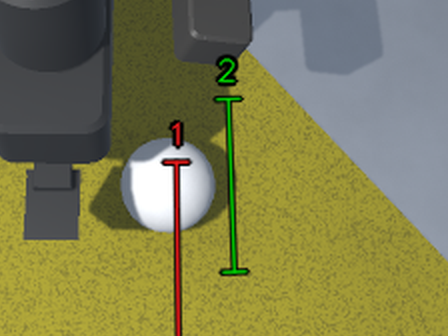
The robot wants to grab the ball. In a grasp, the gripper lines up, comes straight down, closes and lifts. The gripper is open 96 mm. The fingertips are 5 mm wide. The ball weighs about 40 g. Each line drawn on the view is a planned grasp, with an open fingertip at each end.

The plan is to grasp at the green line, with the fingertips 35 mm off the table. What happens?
The fingers miss it, and close on air.
